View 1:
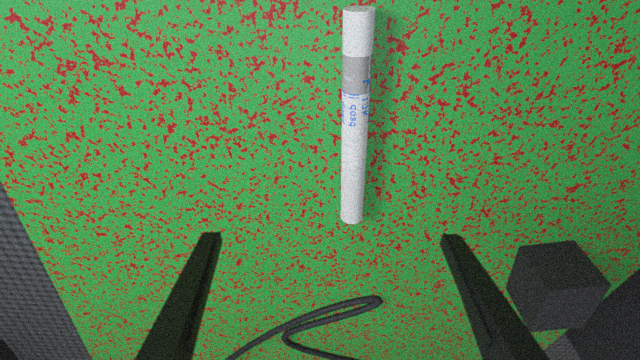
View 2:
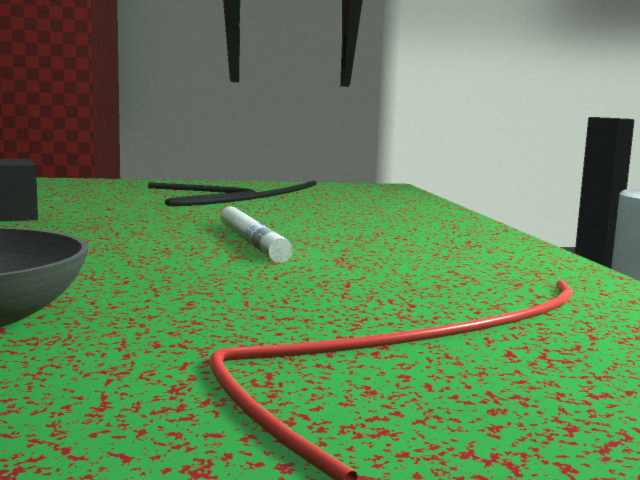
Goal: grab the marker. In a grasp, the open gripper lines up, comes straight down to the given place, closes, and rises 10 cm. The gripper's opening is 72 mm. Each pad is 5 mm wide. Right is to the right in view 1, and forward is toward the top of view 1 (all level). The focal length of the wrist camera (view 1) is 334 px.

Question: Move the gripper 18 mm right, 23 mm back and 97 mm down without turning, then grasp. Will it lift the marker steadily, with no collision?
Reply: No.

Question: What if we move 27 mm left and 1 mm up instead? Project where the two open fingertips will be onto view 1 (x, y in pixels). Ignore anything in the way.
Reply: [136, 240] and [360, 242]
